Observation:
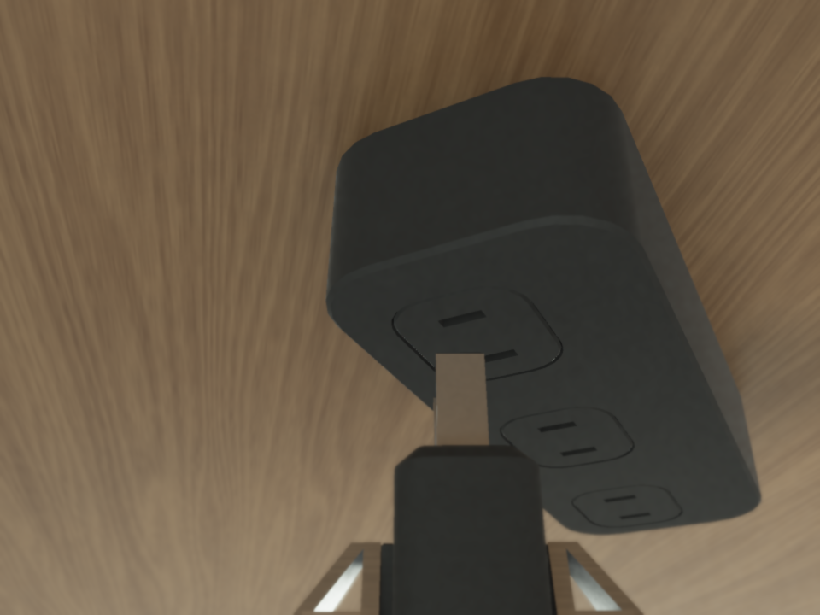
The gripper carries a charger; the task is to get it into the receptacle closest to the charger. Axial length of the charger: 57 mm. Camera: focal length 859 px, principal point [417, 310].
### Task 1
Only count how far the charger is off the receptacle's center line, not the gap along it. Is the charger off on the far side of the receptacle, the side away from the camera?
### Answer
No
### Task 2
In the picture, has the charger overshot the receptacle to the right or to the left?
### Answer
It has overshot to the left.
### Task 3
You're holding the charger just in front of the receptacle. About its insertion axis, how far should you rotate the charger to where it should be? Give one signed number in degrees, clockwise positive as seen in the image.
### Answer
-27.1°
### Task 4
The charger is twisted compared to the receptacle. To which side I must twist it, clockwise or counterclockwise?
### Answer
Counterclockwise
